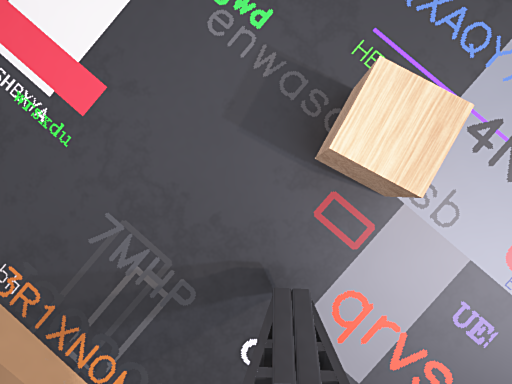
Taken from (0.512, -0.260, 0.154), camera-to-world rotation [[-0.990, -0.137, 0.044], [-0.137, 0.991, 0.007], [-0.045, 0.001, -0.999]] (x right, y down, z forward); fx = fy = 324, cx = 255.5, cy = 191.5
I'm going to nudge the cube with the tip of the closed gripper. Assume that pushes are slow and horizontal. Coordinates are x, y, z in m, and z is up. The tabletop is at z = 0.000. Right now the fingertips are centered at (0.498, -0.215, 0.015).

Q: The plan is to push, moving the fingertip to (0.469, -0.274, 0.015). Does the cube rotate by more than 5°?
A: Yes.

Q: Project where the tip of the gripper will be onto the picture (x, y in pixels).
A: (376, 171)

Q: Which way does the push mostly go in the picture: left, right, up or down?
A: up

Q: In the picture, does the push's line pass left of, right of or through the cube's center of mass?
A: Right of it

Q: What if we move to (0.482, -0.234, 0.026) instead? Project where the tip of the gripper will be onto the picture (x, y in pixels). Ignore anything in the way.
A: (337, 265)

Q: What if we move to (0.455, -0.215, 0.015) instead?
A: (390, 314)
